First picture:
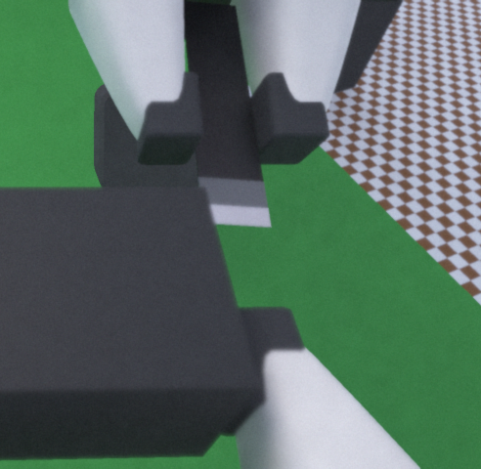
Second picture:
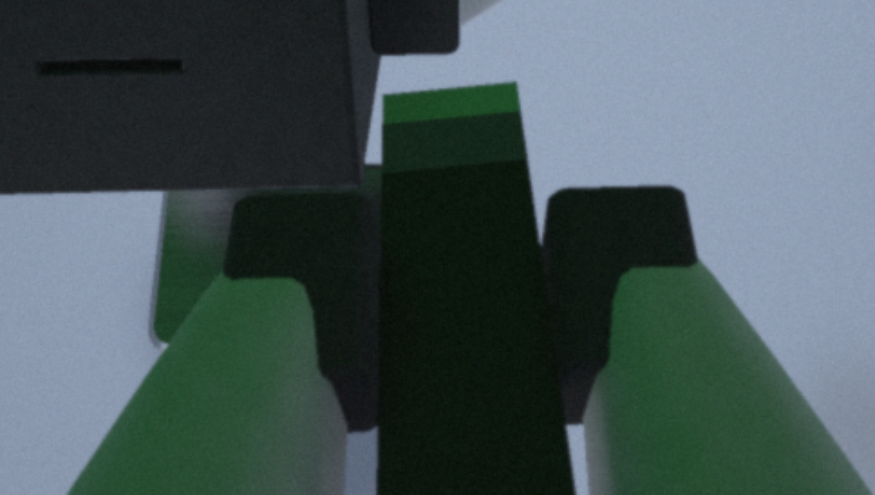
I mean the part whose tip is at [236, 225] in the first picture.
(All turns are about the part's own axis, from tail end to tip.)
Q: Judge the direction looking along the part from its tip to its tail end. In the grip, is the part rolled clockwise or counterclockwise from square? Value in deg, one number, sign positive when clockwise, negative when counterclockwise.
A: 3.9
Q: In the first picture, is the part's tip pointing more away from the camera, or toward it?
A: Toward
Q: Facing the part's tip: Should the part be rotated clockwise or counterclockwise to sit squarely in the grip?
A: Counterclockwise
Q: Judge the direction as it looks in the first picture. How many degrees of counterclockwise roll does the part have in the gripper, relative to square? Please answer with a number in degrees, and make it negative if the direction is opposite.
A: -3.9
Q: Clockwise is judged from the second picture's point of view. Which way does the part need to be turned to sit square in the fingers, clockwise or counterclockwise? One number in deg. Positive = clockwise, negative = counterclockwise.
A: 3.9
